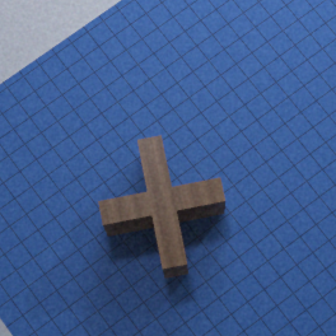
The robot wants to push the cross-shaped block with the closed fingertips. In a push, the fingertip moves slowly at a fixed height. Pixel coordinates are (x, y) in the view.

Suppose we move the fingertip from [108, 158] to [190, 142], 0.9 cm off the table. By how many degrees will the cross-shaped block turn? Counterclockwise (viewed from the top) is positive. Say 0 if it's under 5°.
-43

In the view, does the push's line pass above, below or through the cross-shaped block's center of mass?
Above it

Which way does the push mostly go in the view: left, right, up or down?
right
